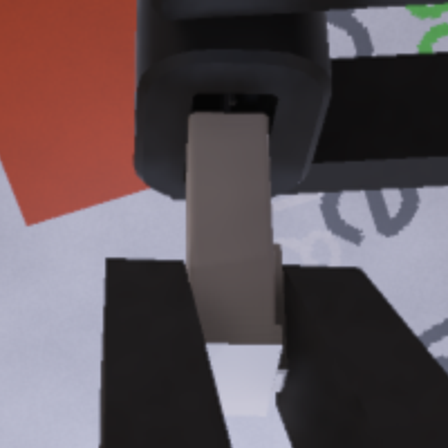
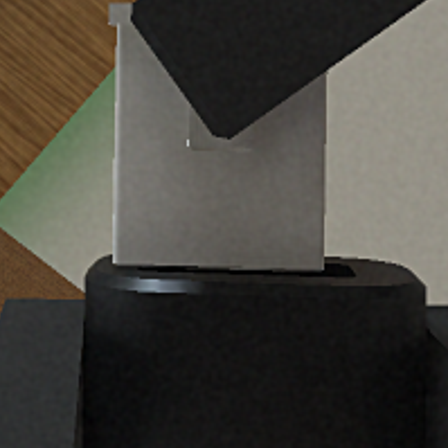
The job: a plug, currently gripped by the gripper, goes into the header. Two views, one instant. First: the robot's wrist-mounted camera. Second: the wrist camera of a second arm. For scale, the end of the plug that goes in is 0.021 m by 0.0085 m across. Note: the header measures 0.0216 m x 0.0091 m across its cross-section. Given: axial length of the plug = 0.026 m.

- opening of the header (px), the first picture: (228, 142)
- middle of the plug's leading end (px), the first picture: (224, 157)
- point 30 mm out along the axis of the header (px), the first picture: (235, 407)
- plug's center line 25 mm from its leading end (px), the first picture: (229, 371)
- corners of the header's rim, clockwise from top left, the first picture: (193, 92), (279, 94), (258, 186), (182, 184)
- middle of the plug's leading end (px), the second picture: (216, 263)
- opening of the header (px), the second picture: (245, 267)
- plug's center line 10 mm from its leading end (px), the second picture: (217, 165)
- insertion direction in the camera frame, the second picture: [-0.02, 1.00, -0.02]
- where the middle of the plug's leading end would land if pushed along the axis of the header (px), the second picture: (215, 266)
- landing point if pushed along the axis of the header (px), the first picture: (224, 154)
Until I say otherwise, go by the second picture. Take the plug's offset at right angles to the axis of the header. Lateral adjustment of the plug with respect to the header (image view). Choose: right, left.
Right
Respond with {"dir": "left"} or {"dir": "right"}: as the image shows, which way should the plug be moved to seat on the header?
{"dir": "right"}
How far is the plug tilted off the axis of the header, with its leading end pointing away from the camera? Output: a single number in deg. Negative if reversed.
0
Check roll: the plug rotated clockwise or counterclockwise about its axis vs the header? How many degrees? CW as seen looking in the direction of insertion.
counterclockwise, 2 degrees
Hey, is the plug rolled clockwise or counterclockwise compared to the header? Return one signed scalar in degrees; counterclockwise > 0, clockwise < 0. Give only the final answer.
+2
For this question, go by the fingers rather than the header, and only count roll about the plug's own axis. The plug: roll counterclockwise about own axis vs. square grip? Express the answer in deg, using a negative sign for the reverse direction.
+3
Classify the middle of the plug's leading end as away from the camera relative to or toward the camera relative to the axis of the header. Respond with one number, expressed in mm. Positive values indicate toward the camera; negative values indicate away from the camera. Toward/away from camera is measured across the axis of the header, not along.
-0.2
